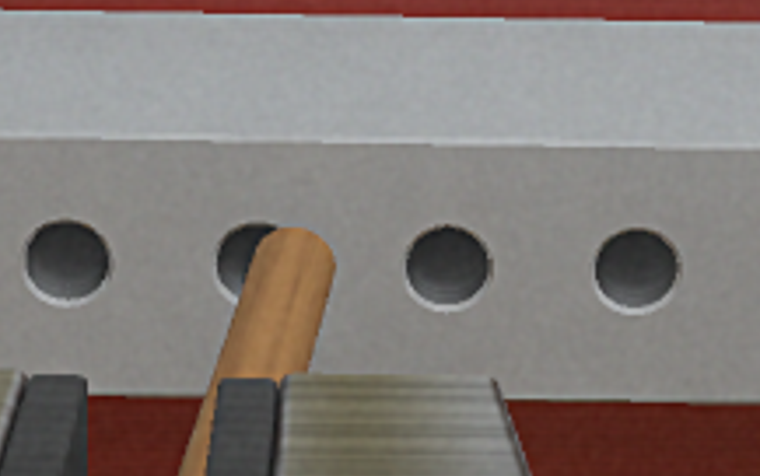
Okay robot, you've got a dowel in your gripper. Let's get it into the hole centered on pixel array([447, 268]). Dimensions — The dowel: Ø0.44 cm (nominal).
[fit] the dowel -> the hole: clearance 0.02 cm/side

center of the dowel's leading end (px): [294, 264]
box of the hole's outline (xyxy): [406, 230, 488, 307]
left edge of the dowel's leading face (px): [253, 262]
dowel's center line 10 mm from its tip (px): [265, 356]
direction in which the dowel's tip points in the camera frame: [0.08, -0.29, 0.95]

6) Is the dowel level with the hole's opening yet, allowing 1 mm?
no
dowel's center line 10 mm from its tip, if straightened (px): [287, 342]
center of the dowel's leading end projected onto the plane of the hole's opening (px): [302, 185]

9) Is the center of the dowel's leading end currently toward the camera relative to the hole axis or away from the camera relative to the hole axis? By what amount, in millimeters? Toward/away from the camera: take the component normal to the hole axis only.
toward, 5.0 mm

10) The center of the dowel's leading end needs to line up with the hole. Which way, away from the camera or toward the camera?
away

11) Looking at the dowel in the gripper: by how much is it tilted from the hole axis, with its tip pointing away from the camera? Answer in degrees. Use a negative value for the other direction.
-5

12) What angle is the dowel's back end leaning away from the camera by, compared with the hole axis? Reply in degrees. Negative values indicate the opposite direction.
5
